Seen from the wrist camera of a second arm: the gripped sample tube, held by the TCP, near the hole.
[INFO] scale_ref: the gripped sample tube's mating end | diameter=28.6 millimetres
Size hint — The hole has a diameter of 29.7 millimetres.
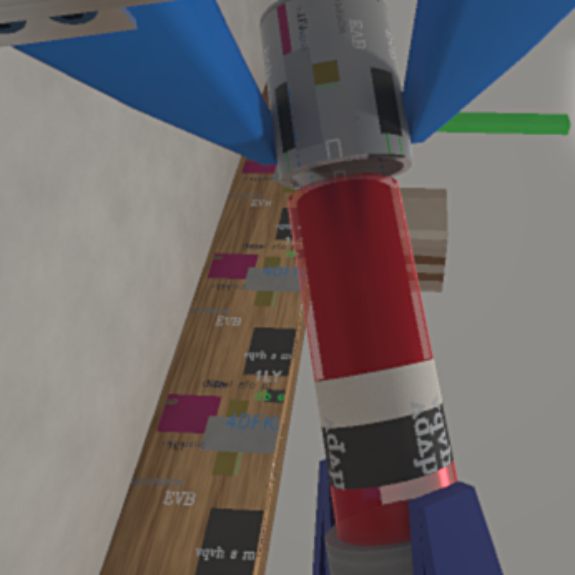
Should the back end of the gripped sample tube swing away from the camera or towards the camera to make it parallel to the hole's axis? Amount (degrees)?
4° away
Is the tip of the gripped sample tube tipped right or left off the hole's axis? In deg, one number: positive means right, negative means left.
-1
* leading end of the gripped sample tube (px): (342, 190)
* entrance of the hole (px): (347, 174)
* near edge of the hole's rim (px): (345, 160)
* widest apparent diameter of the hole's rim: 115 px
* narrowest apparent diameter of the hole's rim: 25 px
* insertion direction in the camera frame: [-0.15, -0.98, 0.15]
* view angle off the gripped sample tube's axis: 74°
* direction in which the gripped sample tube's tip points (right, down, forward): [-0.18, -0.96, 0.23]
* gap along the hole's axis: 4 mm
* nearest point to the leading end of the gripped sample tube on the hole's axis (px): (350, 190)
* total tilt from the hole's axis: 5°
